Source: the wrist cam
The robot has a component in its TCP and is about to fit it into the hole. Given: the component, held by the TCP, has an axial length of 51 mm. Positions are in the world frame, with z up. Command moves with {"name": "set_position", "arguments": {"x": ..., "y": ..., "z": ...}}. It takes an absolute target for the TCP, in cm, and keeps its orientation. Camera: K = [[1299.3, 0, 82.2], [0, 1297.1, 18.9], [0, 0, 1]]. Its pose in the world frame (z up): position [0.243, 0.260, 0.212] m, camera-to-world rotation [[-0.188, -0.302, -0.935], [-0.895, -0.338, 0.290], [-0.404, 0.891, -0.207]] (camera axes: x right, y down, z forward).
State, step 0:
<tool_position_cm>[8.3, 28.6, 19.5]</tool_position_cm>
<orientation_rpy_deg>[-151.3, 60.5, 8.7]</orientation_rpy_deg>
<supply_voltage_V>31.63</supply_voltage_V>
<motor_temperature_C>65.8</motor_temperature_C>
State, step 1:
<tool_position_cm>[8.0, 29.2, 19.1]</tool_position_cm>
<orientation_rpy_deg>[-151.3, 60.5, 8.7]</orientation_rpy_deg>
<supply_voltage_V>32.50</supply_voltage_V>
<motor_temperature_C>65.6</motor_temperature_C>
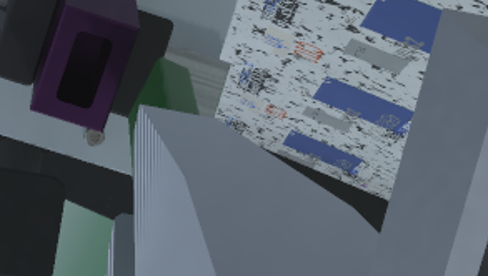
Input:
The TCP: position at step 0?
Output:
[8.3, 28.6, 19.5]

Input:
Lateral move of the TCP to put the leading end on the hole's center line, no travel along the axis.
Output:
{"name": "set_position", "arguments": {"x": 8.4, "y": 30.3, "z": 19.3}}

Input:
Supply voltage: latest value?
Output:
32.50 V
